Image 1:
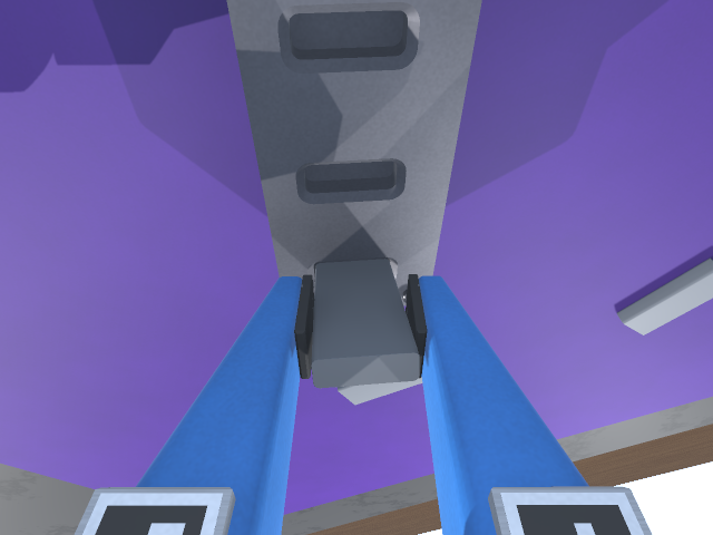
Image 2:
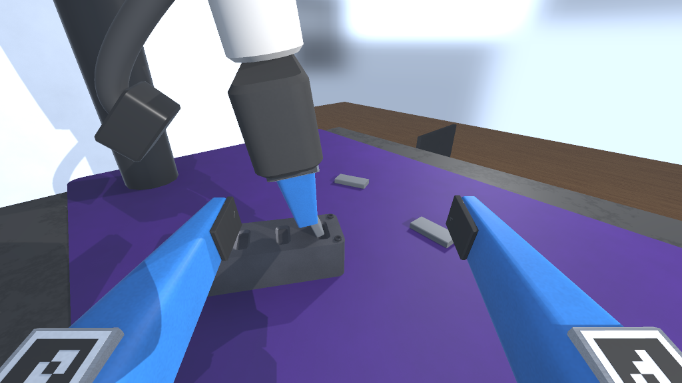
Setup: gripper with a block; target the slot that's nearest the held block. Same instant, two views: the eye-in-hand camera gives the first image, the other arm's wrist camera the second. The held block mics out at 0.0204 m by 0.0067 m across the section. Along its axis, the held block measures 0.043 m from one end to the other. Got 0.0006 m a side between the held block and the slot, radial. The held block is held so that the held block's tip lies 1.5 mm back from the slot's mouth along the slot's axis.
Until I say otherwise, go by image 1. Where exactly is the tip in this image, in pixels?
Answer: (353, 271)
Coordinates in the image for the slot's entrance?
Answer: (352, 273)
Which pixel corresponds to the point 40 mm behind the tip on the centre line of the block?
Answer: (364, 360)
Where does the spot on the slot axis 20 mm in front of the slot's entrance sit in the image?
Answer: (359, 331)
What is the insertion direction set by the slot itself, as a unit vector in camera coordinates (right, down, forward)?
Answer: [-0.09, -0.72, 0.69]
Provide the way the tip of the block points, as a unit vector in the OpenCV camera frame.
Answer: [-0.06, -0.42, 0.90]
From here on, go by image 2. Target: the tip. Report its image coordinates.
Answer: (318, 228)
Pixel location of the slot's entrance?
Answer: (321, 229)
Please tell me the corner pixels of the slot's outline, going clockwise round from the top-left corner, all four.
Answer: (314, 223), (324, 222), (328, 237), (318, 238)
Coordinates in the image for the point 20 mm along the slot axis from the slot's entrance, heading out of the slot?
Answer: (320, 209)
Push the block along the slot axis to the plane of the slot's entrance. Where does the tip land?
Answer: (318, 230)
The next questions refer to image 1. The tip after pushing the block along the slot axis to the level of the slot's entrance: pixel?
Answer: (352, 268)
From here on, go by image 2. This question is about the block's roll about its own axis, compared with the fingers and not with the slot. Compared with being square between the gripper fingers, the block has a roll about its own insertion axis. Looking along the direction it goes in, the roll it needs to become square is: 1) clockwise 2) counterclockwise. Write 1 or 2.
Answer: 1
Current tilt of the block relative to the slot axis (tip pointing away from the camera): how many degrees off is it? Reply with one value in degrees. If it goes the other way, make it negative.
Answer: +4.0
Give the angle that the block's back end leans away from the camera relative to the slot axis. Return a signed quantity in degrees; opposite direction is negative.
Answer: -4.0
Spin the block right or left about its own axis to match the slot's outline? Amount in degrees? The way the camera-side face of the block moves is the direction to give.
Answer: Left, 0.7°
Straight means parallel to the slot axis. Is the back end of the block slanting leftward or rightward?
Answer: It slants leftward.
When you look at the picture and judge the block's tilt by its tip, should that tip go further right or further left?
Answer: The tip should go further left.
